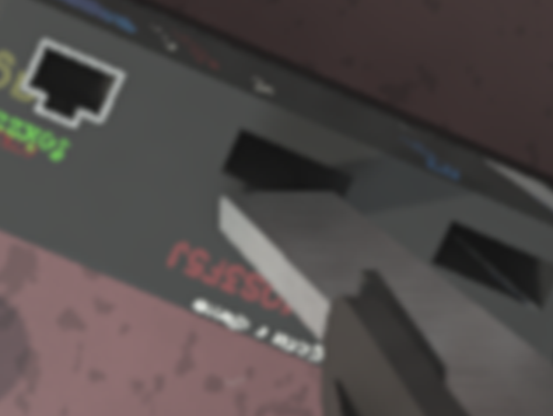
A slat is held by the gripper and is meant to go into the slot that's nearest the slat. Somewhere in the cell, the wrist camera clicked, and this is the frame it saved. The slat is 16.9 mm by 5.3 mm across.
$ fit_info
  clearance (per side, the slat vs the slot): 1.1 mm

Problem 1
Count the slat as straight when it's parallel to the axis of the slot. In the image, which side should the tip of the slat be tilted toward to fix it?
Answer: Right
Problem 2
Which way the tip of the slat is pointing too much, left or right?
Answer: It points too much to the left.
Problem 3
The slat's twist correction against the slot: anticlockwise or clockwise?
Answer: The twist correction is clockwise.
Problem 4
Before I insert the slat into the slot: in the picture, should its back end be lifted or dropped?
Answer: Dropped
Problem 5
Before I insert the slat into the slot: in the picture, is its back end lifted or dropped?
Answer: Lifted
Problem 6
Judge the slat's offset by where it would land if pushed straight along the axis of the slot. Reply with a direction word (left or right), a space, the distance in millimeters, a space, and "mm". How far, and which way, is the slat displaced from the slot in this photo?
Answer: left 2.0 mm
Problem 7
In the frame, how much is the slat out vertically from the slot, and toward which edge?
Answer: 4.8 mm, toward the bottom edge
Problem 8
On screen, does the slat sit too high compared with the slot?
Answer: No
